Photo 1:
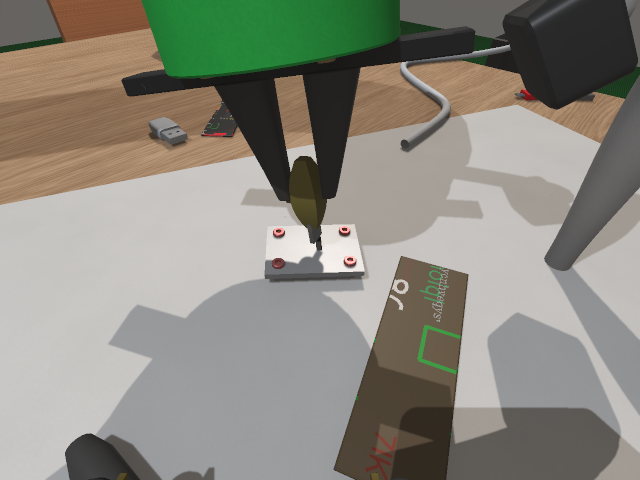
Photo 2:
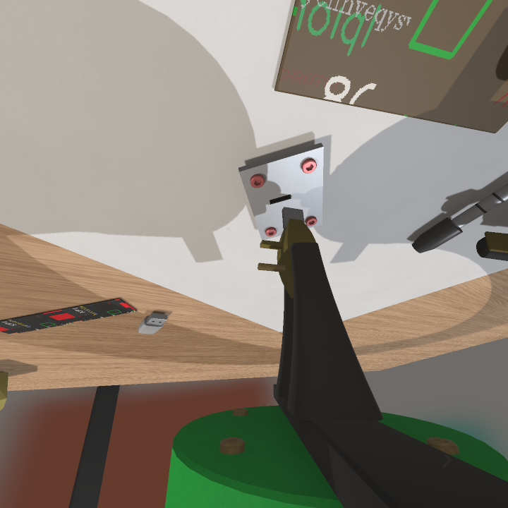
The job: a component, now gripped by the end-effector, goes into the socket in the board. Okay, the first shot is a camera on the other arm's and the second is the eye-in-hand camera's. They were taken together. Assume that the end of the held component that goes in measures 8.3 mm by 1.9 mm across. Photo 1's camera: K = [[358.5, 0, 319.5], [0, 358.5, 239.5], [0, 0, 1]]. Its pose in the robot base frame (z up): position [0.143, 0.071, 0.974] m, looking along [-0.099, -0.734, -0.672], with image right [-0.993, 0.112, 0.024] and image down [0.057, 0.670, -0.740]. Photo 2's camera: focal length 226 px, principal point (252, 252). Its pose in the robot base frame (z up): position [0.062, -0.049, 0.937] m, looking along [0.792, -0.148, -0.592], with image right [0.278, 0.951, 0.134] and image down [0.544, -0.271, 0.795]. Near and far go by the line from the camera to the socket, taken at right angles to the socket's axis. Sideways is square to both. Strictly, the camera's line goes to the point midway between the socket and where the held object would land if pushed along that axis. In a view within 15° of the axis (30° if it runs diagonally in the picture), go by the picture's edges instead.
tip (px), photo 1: (316, 238)
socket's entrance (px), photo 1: (318, 243)
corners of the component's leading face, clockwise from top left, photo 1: (317, 233), (321, 233), (314, 243), (310, 243)
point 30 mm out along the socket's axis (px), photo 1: (320, 187)
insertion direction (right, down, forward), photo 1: [-0.02, 0.74, 0.67]
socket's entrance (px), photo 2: (280, 199)
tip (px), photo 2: (292, 209)
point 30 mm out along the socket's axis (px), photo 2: (298, 257)
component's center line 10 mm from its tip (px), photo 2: (294, 230)
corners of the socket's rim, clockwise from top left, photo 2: (269, 200), (290, 194), (290, 198), (270, 204)
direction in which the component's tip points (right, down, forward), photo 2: [0.00, -0.90, 0.44]
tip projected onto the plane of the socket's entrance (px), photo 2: (288, 199)
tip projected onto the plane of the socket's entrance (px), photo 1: (316, 248)
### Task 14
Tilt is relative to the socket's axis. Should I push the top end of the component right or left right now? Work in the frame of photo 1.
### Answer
Right
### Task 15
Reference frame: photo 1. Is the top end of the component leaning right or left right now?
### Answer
Left
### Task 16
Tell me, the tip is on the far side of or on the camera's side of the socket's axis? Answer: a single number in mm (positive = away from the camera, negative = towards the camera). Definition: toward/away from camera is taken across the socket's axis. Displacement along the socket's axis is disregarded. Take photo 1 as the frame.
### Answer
-3.6
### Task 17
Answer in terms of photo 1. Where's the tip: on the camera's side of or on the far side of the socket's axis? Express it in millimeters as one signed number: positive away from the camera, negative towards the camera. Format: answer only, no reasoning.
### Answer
-3.6
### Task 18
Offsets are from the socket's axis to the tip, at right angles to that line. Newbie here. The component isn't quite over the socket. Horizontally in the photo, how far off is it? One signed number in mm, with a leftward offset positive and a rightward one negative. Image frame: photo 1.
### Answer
+1.1 mm
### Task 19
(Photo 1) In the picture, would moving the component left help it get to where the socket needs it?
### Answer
No
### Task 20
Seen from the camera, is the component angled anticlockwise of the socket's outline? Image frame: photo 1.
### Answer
No
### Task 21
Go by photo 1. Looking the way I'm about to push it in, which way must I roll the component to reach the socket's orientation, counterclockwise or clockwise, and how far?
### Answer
Counterclockwise, 27°.
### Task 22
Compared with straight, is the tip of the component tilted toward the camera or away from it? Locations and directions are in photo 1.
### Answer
The tip is tilted 9° toward the camera.
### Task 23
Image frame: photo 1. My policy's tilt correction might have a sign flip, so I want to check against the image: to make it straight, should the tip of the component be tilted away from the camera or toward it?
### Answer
The tip should be tilted away from the camera.
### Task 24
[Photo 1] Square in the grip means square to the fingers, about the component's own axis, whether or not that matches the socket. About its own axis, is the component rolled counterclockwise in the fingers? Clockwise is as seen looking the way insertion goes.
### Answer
no
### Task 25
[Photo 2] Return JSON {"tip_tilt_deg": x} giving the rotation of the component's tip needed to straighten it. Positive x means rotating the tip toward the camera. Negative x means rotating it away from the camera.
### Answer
{"tip_tilt_deg": -8}
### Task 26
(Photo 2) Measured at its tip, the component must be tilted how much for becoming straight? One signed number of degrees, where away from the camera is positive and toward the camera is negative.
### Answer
+8°
